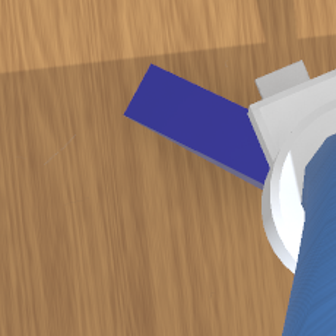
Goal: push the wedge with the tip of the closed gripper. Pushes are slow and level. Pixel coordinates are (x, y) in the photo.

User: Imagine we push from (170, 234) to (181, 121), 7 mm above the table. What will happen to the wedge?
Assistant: It slides, and turns clockwise by about 25° (seen from above).
